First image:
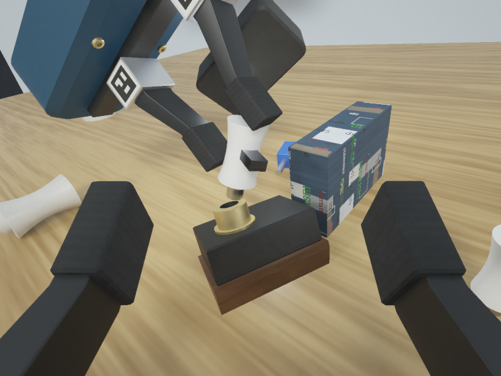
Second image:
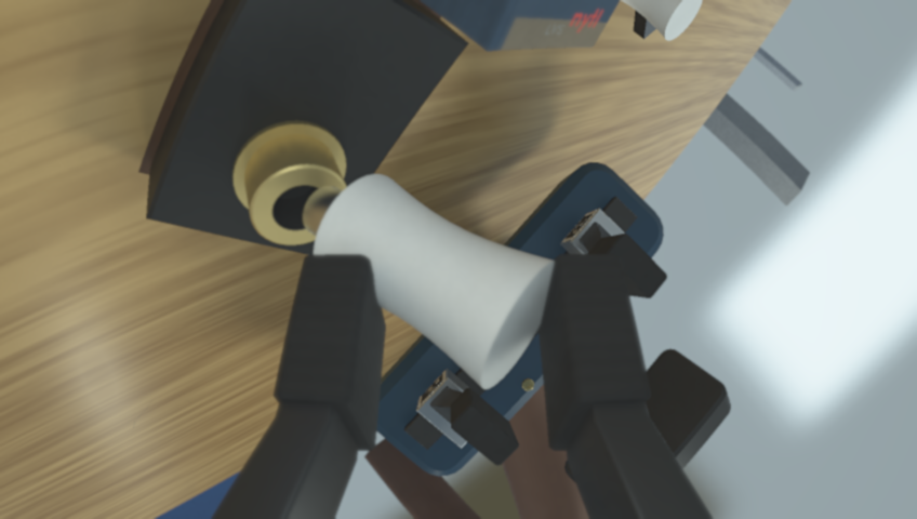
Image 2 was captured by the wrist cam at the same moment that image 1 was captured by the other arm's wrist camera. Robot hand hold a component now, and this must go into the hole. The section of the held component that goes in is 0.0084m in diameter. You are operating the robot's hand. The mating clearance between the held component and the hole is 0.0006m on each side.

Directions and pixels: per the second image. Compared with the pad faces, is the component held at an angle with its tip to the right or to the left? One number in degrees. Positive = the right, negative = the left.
-53.7

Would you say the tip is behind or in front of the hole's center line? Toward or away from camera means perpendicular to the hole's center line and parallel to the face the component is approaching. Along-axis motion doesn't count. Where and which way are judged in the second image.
In front

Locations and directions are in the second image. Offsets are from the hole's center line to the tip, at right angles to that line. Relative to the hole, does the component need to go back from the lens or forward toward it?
Back from the lens, 1.5 mm.
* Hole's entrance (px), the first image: (229, 204)
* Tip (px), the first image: (234, 196)
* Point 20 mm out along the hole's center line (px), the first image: (217, 166)
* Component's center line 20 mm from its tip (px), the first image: (241, 158)
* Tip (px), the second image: (321, 209)
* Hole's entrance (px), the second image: (300, 208)
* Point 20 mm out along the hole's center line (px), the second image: (329, 297)
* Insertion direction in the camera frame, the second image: [-0.41, -0.70, 0.59]
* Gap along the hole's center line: 3.5 mm
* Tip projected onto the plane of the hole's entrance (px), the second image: (316, 195)
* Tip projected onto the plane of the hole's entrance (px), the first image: (236, 202)
